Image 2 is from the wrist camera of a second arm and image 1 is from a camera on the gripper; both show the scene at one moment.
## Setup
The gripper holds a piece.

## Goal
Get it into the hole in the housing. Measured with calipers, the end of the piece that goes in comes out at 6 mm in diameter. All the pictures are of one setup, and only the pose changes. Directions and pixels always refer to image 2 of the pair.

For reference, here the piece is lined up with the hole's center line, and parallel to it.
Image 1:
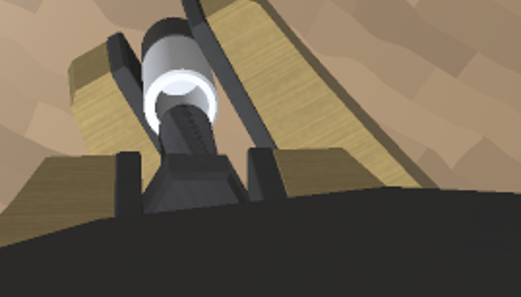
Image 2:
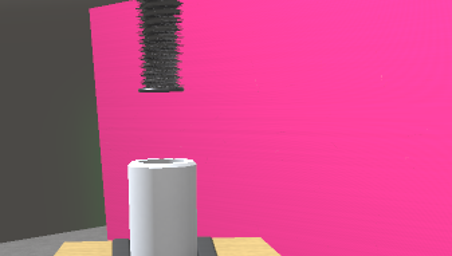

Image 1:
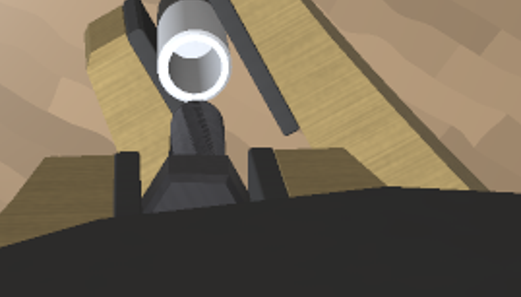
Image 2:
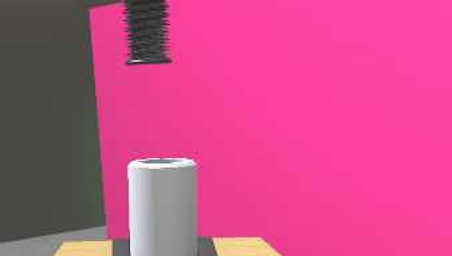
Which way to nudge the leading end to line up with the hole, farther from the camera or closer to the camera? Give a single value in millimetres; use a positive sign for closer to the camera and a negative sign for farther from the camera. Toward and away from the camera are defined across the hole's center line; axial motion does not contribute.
-2.8
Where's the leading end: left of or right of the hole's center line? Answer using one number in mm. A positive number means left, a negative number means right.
1.5

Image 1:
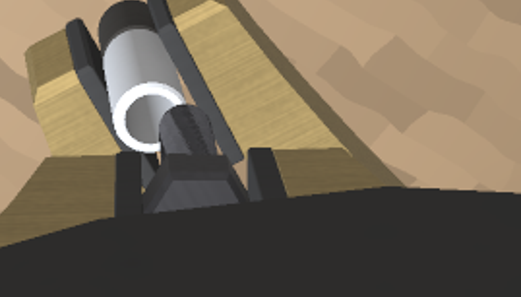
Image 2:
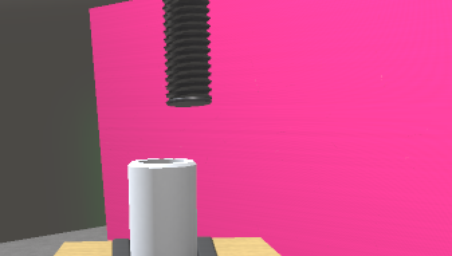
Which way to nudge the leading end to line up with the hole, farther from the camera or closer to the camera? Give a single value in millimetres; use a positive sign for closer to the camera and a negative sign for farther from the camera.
0.6
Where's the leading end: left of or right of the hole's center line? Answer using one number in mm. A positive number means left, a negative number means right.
-3.5

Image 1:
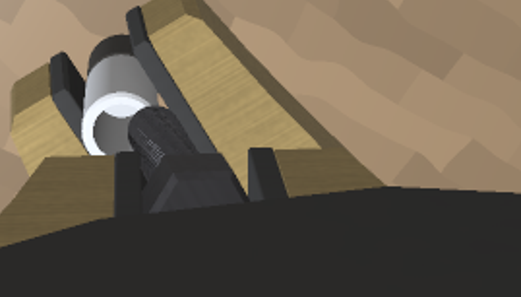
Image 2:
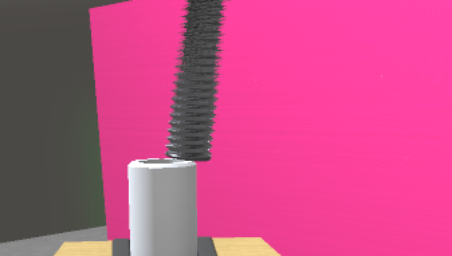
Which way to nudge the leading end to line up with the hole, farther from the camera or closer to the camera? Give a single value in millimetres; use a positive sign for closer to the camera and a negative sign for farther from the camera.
-1.3
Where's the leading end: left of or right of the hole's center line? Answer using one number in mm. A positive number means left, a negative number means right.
-3.2

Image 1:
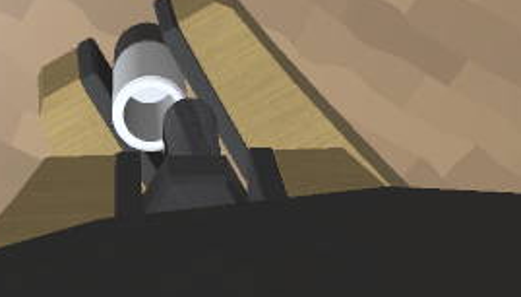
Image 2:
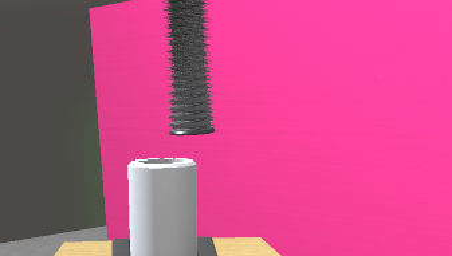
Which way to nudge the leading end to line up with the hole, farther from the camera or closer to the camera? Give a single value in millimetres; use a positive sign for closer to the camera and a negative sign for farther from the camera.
-1.7
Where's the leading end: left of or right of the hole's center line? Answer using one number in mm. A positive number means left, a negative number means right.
-3.8
